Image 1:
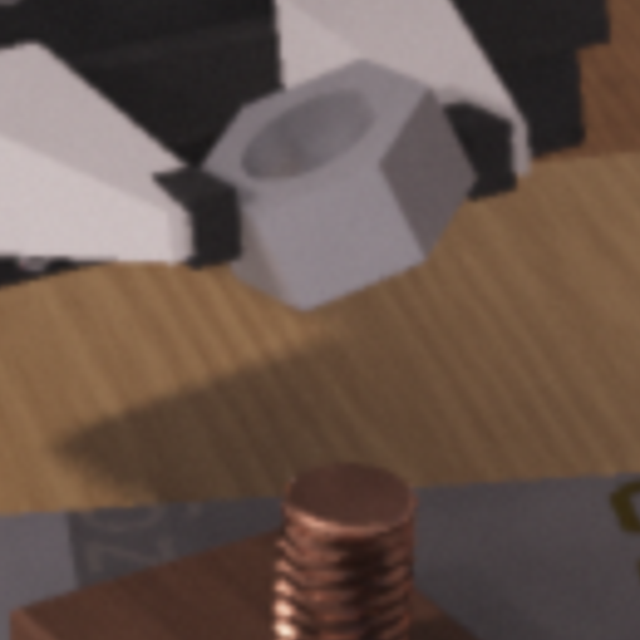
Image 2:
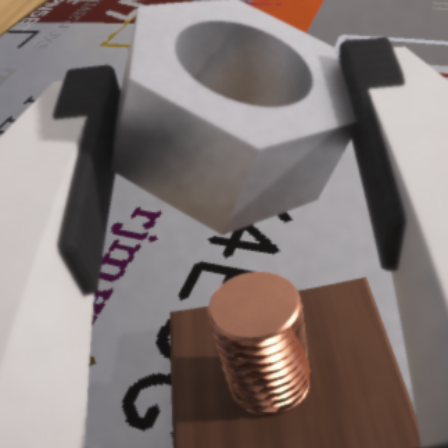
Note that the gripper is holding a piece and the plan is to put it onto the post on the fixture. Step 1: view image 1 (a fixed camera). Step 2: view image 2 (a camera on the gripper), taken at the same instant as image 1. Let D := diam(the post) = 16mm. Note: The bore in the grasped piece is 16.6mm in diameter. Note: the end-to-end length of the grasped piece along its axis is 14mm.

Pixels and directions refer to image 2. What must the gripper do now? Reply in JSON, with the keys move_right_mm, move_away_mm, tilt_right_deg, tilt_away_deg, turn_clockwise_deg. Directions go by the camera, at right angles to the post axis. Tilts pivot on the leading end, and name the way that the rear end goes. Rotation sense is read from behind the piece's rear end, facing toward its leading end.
{"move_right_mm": 1.1, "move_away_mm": 1.9, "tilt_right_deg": -23, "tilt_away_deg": 12, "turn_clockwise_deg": 0}
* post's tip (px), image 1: [349, 494]
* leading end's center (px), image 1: [357, 230]
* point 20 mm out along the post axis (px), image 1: [355, 341]
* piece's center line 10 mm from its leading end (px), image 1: [321, 160]
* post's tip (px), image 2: [253, 303]
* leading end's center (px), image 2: [214, 145]
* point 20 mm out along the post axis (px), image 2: [235, 211]
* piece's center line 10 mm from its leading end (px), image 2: [236, 84]
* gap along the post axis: 32.9 mm
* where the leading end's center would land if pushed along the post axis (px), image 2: [249, 312]
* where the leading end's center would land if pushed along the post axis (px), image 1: [347, 485]
